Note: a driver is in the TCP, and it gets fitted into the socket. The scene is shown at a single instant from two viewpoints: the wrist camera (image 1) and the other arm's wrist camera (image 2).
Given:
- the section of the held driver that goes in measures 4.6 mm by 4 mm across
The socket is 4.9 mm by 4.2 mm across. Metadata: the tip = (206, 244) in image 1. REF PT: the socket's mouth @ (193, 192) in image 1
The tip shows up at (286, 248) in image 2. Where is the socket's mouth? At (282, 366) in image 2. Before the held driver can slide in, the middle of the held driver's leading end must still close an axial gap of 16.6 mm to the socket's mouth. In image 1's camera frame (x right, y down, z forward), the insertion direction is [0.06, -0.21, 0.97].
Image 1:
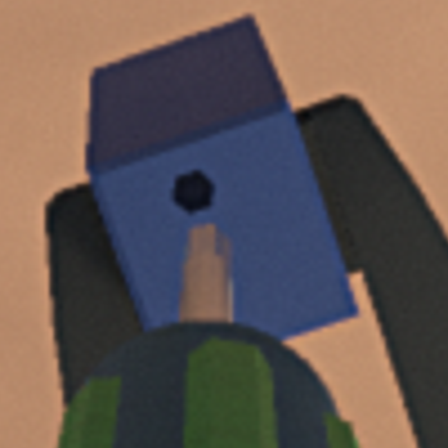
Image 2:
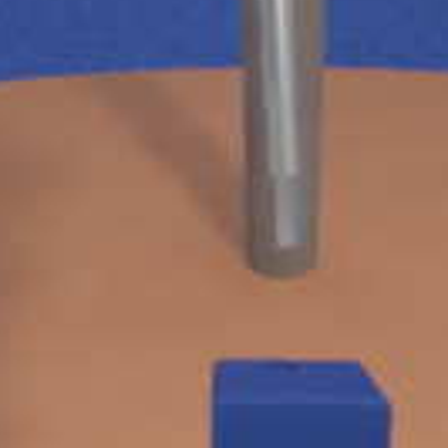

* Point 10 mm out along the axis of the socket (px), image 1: (197, 217)
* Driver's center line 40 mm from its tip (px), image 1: (204, 397)
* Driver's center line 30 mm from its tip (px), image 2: (277, 31)
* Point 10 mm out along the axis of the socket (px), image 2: (283, 295)
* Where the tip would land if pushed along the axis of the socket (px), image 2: (285, 367)
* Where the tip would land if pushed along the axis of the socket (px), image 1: (199, 200)
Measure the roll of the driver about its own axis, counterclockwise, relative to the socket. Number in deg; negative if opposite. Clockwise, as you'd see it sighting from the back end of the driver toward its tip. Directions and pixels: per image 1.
-6
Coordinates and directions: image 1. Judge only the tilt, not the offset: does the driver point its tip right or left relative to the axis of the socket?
Right
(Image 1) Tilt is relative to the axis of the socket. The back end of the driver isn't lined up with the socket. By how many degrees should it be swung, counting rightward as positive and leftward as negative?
+3°
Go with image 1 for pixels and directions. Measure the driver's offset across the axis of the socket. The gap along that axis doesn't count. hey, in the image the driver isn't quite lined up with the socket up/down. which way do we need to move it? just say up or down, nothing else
up
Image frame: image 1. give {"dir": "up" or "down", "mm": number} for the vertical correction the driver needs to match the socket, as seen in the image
{"dir": "up", "mm": 0.9}
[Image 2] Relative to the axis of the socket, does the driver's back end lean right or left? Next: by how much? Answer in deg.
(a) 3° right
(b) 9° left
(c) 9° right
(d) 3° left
d
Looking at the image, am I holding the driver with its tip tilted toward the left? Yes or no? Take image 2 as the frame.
No
